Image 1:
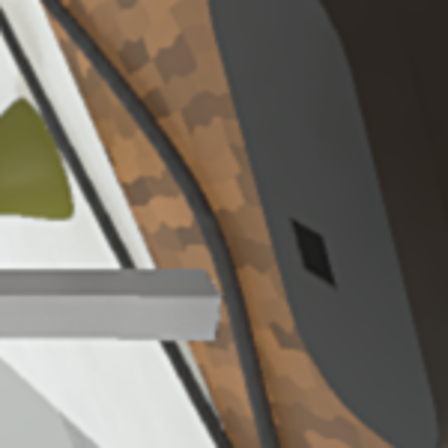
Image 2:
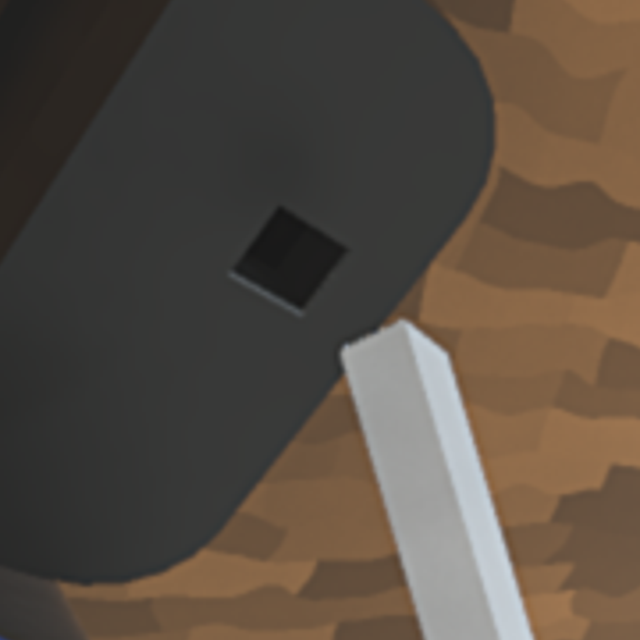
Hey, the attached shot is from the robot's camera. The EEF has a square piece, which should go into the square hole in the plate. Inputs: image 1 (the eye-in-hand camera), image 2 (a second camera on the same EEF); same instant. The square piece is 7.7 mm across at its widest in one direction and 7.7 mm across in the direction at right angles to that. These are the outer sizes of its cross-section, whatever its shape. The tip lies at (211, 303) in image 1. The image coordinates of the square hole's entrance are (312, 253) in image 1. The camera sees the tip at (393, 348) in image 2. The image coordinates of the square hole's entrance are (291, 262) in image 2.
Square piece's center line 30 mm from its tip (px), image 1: (15, 303)
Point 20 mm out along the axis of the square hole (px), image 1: (190, 300)
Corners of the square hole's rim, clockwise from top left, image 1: (289, 218), (322, 236), (336, 289), (302, 268)
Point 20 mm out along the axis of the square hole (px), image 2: (368, 387)
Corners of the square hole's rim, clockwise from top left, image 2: (280, 207), (348, 251), (301, 313), (231, 273)
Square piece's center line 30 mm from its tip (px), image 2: (473, 618)
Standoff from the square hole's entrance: 1.60 cm
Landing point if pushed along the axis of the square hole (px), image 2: (331, 251)
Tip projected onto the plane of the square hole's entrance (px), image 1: (307, 266)

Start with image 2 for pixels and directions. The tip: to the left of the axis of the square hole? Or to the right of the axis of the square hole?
Right

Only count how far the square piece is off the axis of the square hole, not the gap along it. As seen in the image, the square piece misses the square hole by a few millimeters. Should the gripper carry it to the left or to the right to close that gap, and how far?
To the left, 4.3 mm

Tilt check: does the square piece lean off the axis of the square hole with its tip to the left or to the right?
Right

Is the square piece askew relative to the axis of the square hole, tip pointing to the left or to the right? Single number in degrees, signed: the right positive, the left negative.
15

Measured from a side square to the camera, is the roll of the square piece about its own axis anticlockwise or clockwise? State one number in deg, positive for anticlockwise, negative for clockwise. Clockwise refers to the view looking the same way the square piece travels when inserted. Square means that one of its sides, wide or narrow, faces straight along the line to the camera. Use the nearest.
25

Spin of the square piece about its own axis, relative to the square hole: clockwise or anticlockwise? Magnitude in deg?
Clockwise, 11°

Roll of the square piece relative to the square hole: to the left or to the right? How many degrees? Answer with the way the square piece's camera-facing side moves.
Right, 11°

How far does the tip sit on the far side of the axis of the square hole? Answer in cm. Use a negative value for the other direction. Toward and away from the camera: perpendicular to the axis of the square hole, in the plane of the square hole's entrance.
0.11

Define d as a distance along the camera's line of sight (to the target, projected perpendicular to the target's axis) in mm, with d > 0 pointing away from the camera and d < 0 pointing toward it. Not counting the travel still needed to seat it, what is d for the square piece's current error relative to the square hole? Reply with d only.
1.1

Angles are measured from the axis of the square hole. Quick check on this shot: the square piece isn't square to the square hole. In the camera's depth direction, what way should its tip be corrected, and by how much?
Away from the camera, 15°

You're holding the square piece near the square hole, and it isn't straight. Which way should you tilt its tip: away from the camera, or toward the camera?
away
